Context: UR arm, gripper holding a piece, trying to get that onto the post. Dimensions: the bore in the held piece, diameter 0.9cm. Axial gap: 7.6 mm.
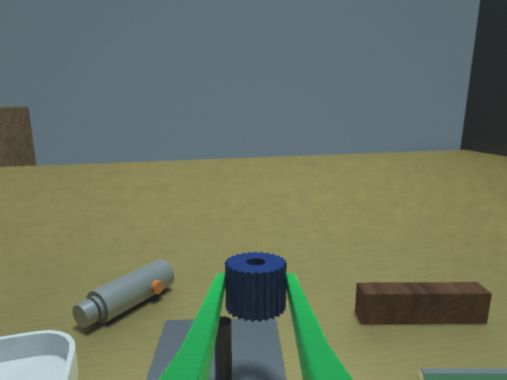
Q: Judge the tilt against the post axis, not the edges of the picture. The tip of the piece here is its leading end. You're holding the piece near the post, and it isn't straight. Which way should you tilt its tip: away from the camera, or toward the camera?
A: away
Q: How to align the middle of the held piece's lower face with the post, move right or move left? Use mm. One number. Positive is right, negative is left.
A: -15.5
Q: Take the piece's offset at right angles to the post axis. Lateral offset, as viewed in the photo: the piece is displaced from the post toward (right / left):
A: Right
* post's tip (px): (222, 321)
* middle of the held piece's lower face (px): (255, 306)
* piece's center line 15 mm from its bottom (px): (255, 275)
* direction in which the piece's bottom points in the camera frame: [0.00, 0.99, 0.17]
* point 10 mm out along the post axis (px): (222, 301)
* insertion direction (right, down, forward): [0.00, 0.97, 0.24]
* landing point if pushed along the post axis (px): (255, 321)
